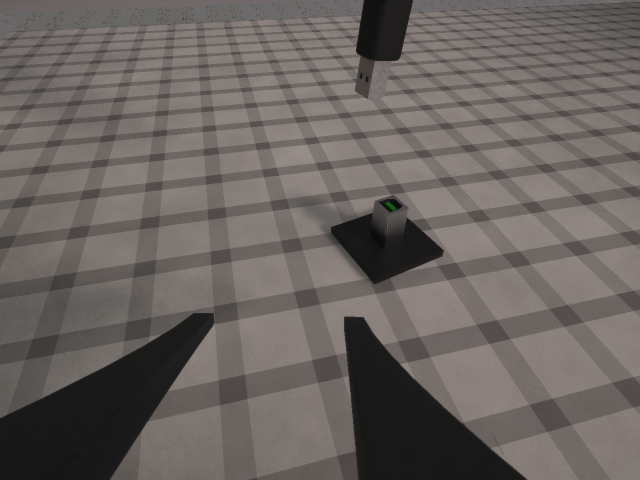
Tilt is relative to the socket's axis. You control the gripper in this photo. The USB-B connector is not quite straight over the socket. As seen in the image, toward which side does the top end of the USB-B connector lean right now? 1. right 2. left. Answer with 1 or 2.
1
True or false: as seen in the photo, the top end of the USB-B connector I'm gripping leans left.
False
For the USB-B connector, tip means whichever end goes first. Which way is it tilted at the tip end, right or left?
left
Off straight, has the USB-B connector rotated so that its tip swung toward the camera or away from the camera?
Toward the camera
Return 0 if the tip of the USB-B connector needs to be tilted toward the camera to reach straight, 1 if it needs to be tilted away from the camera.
1
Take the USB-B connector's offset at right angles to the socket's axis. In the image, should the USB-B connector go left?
No
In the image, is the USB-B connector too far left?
Yes
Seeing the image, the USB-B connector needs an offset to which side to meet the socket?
The right
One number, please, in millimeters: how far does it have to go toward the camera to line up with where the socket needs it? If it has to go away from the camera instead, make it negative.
-11.4 mm
